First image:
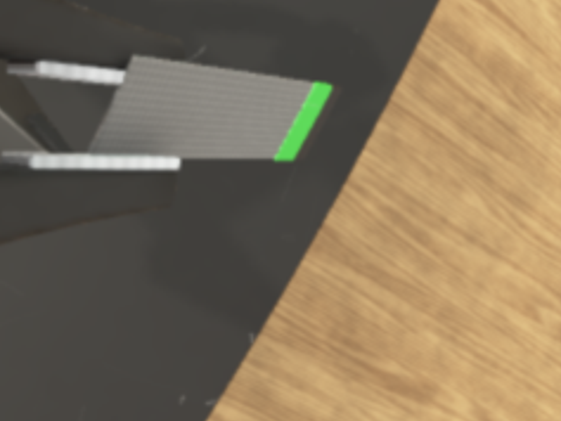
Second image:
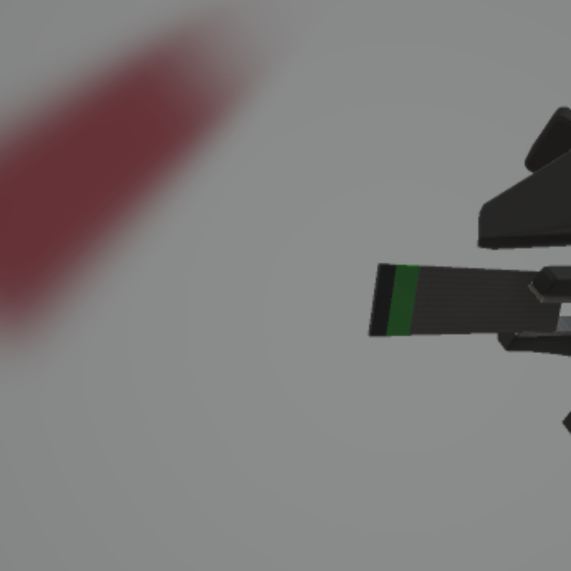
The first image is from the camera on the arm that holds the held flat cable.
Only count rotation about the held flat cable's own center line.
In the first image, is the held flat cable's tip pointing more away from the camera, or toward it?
away
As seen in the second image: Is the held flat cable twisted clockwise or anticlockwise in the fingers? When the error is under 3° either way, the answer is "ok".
anticlockwise
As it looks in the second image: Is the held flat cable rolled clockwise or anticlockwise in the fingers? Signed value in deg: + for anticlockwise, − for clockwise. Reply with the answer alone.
29
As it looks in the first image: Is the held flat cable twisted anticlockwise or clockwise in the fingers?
clockwise
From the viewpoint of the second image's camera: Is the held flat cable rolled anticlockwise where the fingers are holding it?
yes
